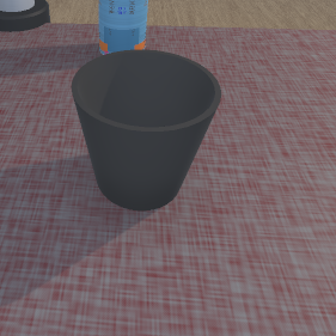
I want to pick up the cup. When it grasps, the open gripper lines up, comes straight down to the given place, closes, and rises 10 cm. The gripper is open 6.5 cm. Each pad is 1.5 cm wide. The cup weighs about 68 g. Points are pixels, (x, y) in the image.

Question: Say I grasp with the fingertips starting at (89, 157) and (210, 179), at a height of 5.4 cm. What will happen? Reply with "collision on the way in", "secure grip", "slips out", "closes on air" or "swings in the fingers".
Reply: collision on the way in
